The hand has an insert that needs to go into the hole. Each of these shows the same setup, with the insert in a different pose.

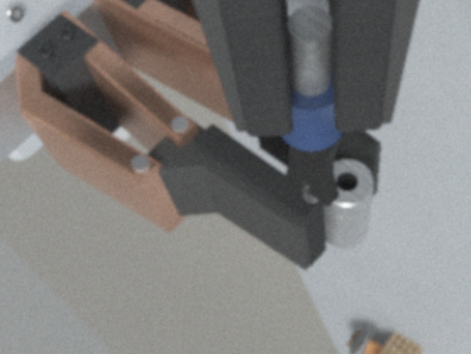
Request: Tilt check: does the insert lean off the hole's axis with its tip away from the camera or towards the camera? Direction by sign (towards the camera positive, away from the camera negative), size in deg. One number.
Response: 0
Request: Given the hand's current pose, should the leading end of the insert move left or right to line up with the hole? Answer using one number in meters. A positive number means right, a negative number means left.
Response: 0.0087
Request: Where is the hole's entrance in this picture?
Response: (347, 181)

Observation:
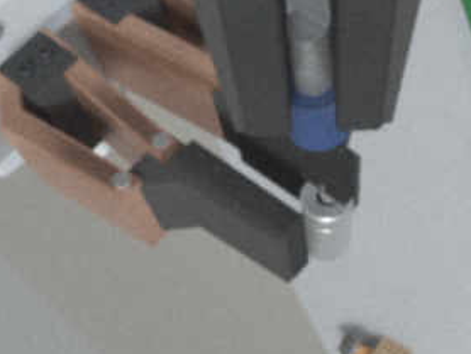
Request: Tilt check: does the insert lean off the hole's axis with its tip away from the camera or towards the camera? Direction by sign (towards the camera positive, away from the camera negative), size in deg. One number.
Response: 0
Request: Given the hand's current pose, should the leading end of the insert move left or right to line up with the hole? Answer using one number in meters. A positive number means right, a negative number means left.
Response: -0.0006
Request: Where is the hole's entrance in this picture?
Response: (327, 196)

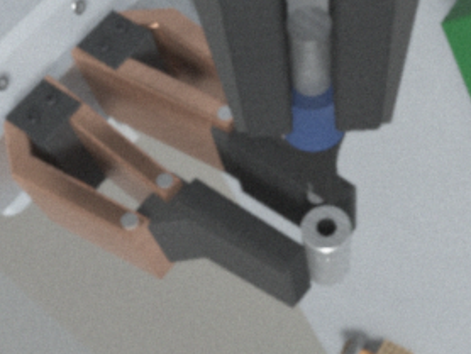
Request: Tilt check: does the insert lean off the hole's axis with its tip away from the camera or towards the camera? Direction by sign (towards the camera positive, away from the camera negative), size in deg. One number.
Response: 0
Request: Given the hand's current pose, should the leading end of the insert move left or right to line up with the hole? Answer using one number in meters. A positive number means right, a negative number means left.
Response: 0.0020
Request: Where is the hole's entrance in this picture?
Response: (326, 227)
